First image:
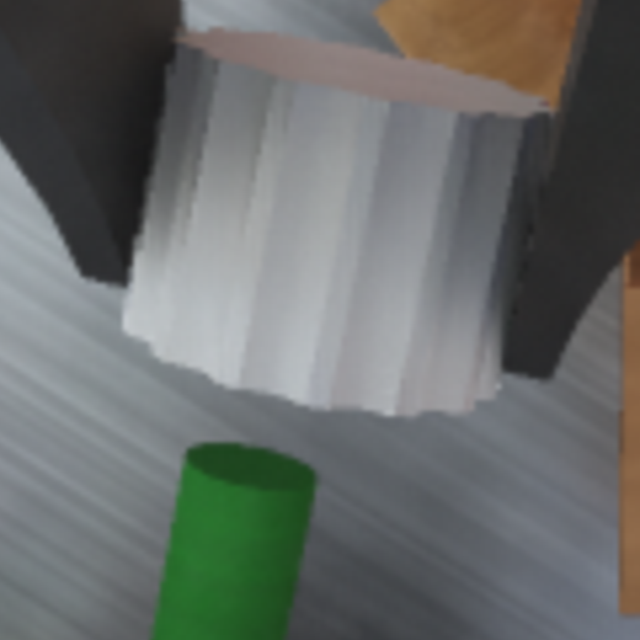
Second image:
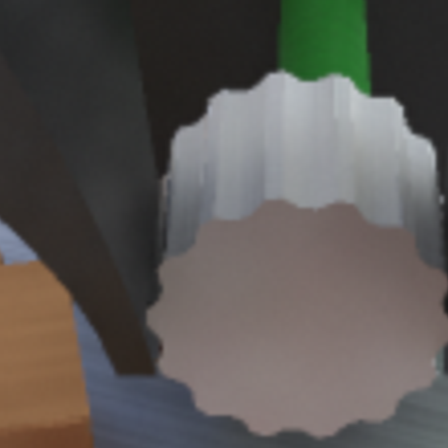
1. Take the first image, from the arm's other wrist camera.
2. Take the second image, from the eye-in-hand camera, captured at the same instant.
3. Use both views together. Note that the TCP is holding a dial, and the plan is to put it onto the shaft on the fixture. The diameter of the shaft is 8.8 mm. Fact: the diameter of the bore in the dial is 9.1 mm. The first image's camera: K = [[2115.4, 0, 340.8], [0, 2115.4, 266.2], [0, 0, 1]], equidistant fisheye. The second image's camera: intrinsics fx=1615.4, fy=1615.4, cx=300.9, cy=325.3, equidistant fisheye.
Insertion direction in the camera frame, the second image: [0.00, -0.64, 0.77]
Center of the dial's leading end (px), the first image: (309, 352)
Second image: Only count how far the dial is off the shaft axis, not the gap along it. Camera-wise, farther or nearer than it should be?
Nearer
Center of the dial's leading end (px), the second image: (300, 191)
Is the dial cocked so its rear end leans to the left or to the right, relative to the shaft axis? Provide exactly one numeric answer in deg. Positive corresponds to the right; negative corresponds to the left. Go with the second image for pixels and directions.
0
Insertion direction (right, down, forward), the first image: [-0.19, 0.96, 0.21]
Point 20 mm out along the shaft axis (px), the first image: (310, 166)
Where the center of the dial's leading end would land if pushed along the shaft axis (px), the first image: (284, 476)
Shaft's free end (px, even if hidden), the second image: (325, 144)
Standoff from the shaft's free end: 8 mm
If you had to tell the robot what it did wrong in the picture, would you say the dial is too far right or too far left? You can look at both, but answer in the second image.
I'd say it's too far left.
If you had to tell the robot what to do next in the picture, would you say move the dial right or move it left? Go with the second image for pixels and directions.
I'd say move it right.
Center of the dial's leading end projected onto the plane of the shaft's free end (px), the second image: (300, 138)
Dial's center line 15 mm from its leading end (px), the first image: (355, 121)
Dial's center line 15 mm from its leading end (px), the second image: (300, 298)
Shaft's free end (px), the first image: (251, 466)
